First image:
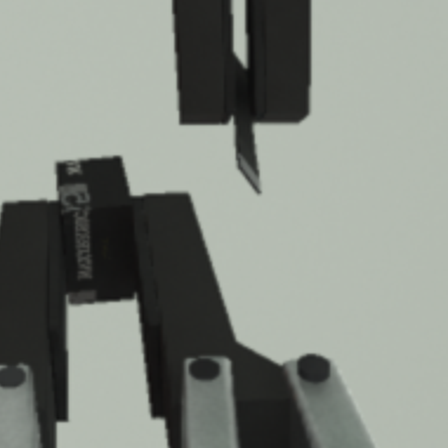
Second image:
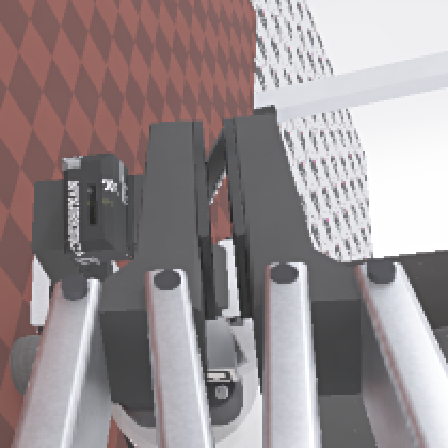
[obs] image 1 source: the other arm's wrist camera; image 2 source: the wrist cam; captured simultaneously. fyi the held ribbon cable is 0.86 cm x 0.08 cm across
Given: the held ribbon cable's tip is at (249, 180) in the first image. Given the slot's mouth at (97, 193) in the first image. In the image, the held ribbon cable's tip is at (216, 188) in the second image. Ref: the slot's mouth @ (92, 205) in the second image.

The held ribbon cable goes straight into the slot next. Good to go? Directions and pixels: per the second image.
Not yet. Swing the held ribbon cable's back end 10° left and 3° up in the image, pivoting on its leading end. Turn it 31° counterclockwise, as seen from its back end. Move the held ribbon cable 30.9 mm left and 1.7 mm down in the image. Then guide it straight in.
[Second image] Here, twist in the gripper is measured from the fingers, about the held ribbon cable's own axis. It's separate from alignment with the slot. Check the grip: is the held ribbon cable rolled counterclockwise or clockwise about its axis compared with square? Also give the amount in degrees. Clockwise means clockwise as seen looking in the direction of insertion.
clockwise, 31°
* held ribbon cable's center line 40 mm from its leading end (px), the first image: (237, 66)
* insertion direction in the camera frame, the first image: [0.02, 0.55, -0.84]
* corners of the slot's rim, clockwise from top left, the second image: (88, 186), (95, 185), (96, 224), (89, 225)
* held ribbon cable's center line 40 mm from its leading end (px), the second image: (215, 147)
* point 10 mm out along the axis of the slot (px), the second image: (80, 195)
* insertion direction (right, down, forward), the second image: [0.29, 0.37, 0.88]
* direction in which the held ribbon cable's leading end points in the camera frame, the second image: [0.12, 0.34, 0.93]
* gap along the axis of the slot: 0.4 mm
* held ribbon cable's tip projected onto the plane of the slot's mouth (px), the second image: (217, 189)
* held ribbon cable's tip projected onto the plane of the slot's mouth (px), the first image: (249, 181)
